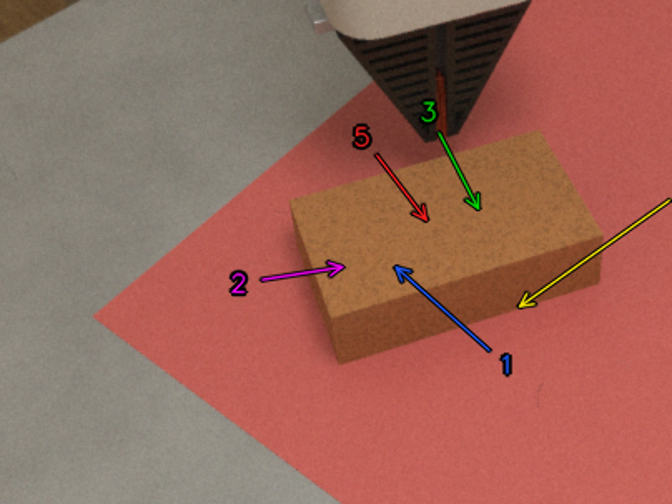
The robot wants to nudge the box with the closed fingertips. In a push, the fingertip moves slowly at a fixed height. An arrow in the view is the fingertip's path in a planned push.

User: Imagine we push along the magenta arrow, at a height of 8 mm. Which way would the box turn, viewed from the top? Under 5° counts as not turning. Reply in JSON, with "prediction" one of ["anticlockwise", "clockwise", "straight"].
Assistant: {"prediction": "straight"}
